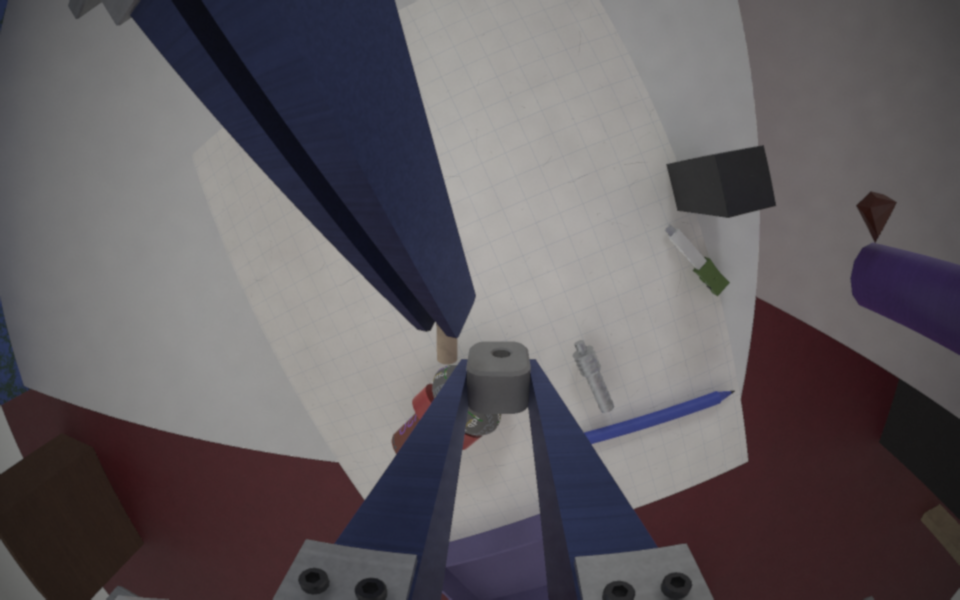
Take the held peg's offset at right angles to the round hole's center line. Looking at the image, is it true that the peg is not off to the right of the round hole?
Yes
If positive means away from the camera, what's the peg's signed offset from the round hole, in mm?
-18.2 mm
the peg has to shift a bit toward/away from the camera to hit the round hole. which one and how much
away, 18.2 mm
